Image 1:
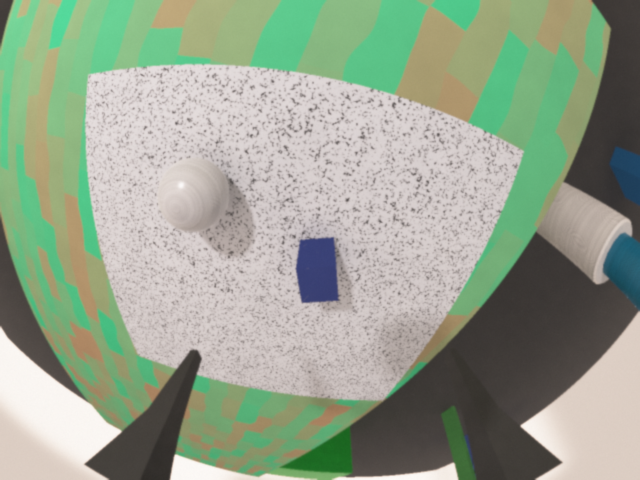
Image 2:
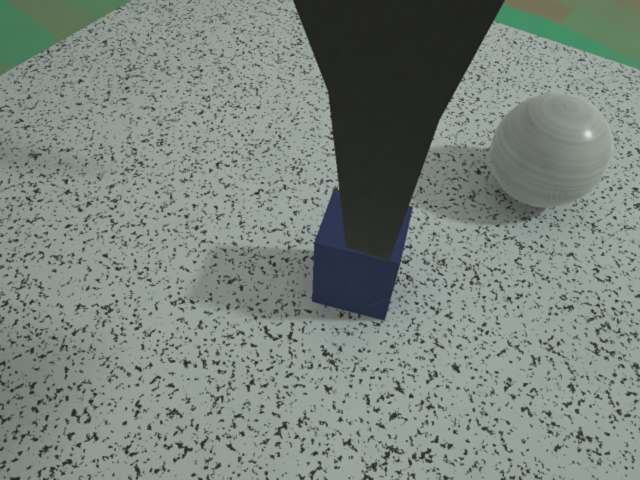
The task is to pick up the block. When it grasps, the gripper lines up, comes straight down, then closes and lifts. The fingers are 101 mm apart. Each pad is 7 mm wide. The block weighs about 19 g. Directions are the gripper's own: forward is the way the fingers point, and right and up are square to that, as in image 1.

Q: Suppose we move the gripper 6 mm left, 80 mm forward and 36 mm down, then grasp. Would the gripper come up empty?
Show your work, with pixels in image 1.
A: Open fingertips: (244, 295) and (384, 294)
Their height above the table: 16 mm
Way in: clear.
Between the pads: nothing. They close 7 mm to the side of it.
Answer: Yes.

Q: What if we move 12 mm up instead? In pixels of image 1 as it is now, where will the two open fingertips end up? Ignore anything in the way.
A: (190, 334) and (455, 333)

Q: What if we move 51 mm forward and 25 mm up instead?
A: (222, 241) and (422, 240)
